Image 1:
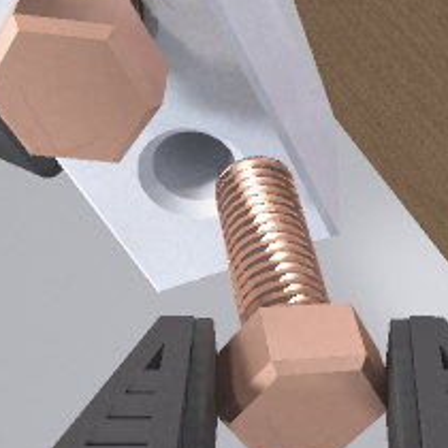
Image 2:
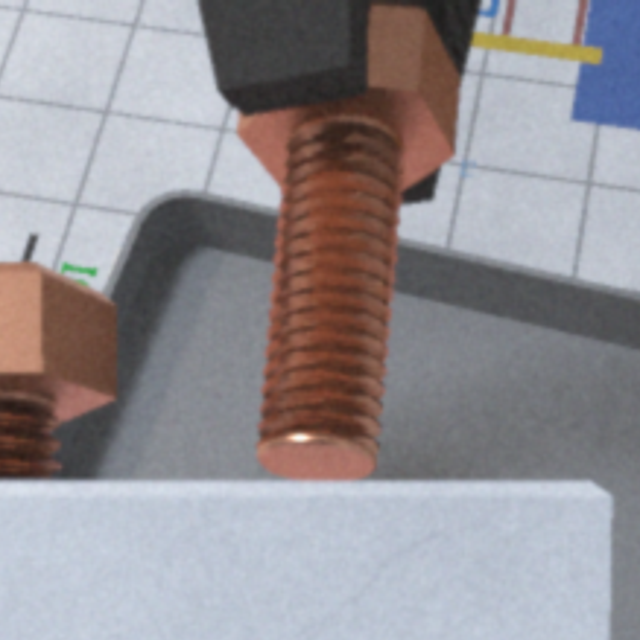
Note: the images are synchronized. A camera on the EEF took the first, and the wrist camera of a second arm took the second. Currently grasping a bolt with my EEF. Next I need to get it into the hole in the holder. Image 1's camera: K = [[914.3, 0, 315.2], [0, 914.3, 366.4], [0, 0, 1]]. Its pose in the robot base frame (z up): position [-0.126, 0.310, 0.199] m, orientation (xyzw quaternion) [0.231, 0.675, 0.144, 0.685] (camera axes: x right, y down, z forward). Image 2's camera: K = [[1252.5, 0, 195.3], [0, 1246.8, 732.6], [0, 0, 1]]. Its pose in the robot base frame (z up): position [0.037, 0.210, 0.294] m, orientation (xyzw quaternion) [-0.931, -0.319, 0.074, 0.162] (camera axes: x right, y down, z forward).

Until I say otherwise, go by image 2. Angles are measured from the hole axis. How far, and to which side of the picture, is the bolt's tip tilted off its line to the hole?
5° to the left
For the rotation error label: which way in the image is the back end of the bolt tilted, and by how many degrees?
Right, 5°
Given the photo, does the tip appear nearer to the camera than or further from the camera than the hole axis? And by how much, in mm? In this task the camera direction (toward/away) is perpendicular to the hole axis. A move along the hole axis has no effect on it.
10 mm further
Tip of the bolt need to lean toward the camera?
No
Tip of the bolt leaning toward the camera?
Yes
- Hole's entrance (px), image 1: (193, 175)
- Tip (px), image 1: (254, 187)
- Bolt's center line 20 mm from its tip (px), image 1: (278, 284)
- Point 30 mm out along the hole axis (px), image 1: (175, 319)
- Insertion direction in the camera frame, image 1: [-0.01, -0.76, 0.65]
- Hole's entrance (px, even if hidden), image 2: (308, 511)
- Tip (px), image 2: (316, 464)
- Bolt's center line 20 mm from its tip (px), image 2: (334, 266)
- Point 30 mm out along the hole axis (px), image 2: (310, 164)
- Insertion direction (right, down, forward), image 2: [0.00, 1.00, 0.05]
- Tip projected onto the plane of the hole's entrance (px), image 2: (315, 524)
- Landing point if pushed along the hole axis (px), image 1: (255, 162)
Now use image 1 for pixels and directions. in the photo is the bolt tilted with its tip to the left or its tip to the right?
left
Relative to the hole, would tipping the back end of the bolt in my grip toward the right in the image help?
No
